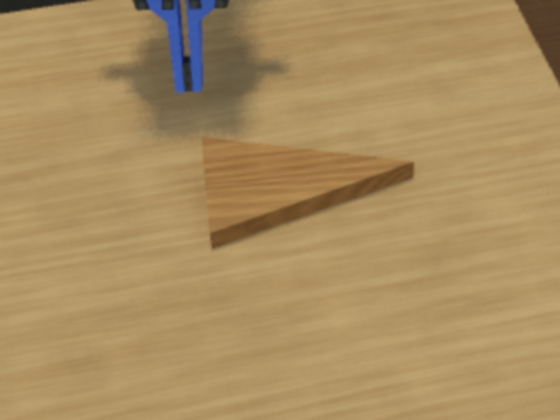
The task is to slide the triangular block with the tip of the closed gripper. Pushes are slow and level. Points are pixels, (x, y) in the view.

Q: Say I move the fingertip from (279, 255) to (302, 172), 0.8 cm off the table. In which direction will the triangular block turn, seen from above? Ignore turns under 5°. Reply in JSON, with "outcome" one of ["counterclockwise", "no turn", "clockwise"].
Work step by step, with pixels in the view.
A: In the view, it goes mostly up.
The center of mass is at (276, 183).
The push's line passes right of the center of mass.
Pushing up, right of the center of mass, turns it counterclockwise.
Answer: {"outcome": "counterclockwise"}
